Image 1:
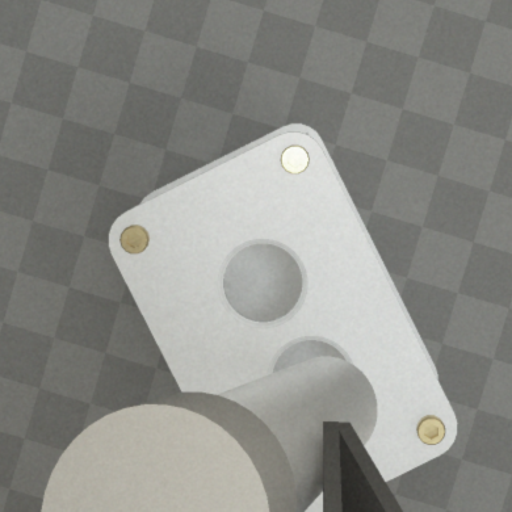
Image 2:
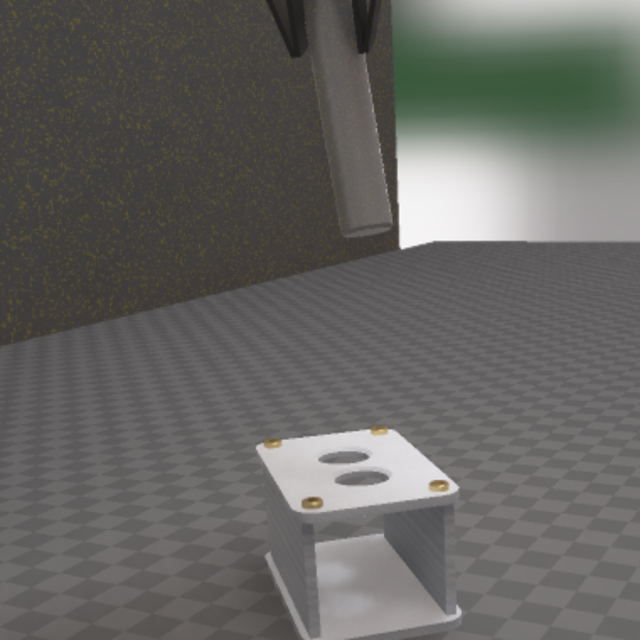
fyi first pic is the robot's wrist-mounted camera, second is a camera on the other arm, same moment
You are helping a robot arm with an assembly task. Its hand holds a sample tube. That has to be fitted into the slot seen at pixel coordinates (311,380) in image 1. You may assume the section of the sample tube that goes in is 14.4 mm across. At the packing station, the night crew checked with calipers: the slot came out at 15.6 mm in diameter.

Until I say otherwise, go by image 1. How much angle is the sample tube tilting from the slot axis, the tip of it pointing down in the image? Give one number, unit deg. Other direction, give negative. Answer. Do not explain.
10
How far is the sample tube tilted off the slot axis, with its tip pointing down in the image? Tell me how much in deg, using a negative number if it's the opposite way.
10
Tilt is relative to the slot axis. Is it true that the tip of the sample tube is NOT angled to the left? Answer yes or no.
yes
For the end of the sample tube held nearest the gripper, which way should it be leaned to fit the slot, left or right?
right
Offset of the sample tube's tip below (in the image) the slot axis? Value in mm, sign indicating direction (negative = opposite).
-13.2
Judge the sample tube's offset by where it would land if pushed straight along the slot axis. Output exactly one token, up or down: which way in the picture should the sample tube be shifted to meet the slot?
down
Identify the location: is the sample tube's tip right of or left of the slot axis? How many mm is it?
2.3 mm right
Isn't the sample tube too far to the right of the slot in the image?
Yes
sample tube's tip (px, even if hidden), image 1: (327,408)
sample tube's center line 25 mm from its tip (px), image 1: (295,429)
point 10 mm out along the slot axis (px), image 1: (311,394)
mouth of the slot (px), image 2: (361,475)
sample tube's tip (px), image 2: (367,232)
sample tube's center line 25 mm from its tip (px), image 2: (351,139)
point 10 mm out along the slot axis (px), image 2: (359,441)
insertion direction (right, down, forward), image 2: [0.04, 0.95, 0.31]
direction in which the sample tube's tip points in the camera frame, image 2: [0.17, 0.98, 0.11]
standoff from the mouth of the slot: 65.8 mm
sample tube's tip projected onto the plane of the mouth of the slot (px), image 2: (378,461)
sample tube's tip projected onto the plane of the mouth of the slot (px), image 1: (323,313)
